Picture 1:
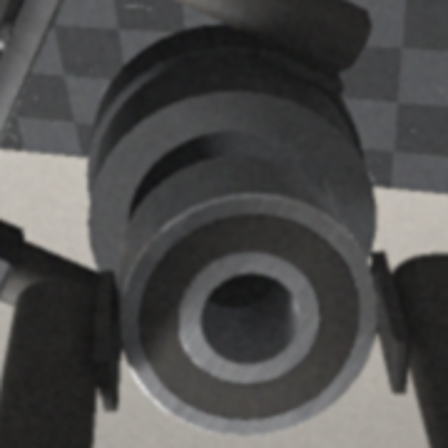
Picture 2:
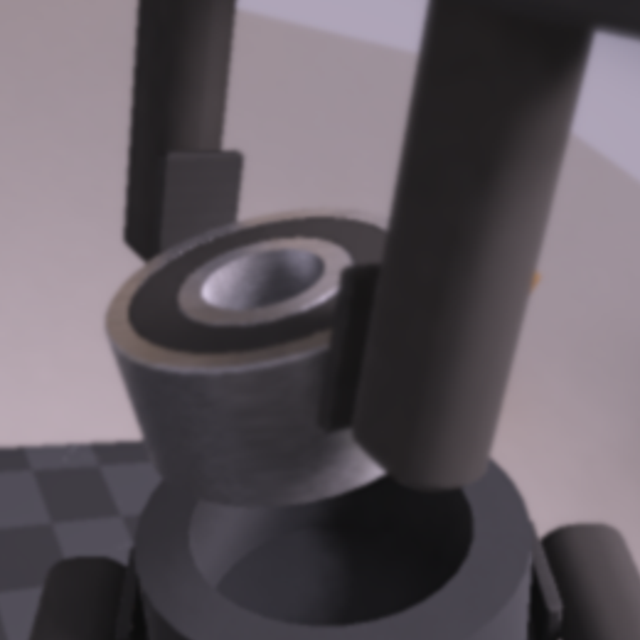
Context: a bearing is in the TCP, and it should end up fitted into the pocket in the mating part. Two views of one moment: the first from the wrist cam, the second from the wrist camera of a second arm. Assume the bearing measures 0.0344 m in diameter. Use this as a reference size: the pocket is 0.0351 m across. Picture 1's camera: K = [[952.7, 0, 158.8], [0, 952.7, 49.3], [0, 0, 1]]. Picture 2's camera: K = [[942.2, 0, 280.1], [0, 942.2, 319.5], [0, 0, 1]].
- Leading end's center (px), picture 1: (235,267)
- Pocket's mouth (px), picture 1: (232,226)
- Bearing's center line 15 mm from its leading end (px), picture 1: (248,315)
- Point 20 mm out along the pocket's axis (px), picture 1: (241,293)
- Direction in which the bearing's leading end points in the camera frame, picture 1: [-0.04, -0.20, 0.98]
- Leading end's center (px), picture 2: (295,403)
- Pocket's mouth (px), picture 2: (330,518)
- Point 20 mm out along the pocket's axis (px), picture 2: (320,382)
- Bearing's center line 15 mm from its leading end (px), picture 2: (266,287)
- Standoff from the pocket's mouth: 18.9 mm
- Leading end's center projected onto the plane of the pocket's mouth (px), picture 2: (305,534)
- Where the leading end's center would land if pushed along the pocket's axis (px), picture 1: (226,205)
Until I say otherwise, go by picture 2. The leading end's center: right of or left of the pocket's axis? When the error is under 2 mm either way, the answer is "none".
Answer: Left
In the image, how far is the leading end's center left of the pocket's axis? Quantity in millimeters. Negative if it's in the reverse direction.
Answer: 3.1
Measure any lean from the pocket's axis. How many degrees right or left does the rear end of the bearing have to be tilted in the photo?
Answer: 8° right.
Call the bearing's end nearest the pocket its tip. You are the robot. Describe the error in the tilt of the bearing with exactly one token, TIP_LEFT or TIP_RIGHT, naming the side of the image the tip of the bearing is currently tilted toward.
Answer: TIP_RIGHT
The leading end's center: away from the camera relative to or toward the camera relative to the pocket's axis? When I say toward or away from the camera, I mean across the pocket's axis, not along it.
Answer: Toward
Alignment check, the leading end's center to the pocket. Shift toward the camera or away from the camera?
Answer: Away
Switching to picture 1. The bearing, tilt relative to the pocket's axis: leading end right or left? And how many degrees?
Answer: Left, 4°
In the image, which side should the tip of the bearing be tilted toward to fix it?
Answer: Right
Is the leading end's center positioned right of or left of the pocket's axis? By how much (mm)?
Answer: Left, 0.4 mm
